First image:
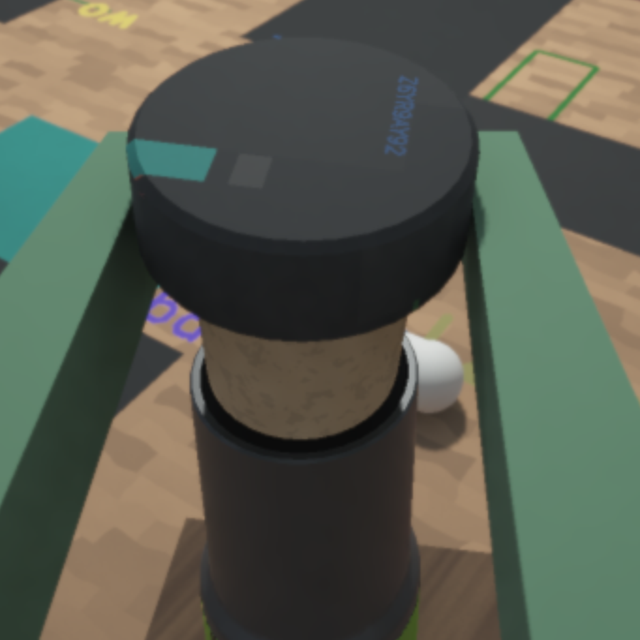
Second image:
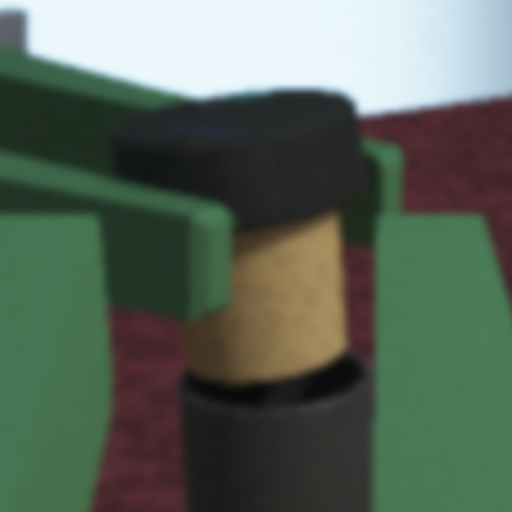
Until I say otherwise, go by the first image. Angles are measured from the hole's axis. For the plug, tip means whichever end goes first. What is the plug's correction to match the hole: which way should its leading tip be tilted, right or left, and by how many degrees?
Right, 2 degrees
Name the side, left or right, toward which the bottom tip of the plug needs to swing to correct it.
right
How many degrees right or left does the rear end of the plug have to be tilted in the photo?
2° left.
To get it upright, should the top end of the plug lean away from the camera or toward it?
away
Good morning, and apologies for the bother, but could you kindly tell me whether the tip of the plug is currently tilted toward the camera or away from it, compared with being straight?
Away
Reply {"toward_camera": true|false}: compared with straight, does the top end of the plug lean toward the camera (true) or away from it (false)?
{"toward_camera": true}
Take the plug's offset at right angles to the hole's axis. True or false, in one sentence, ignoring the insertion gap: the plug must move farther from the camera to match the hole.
True, it must move farther from the camera.
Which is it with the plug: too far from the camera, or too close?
Too close to the camera, 1 mm.
